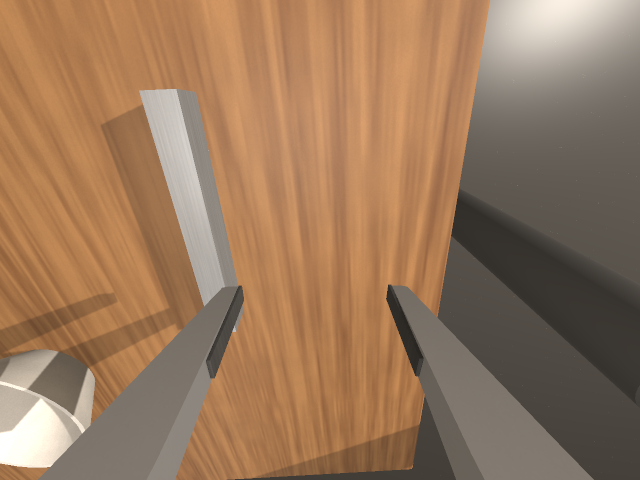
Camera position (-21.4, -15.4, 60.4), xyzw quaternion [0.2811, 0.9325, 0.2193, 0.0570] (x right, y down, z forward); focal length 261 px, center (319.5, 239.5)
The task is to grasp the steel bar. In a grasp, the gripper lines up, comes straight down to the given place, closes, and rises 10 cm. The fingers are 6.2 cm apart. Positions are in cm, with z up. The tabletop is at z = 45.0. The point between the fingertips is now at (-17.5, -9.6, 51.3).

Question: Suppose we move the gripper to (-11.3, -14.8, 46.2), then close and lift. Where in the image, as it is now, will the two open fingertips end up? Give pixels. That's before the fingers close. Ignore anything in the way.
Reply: (124, 227) and (231, 226)

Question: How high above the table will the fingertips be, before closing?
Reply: 1.2 cm

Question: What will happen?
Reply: It's held firmly, and lifts cleanly.

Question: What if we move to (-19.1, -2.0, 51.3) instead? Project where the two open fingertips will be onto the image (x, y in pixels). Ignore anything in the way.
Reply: (362, 374) and (479, 373)

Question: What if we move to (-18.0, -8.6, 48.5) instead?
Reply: (274, 268) and (390, 268)
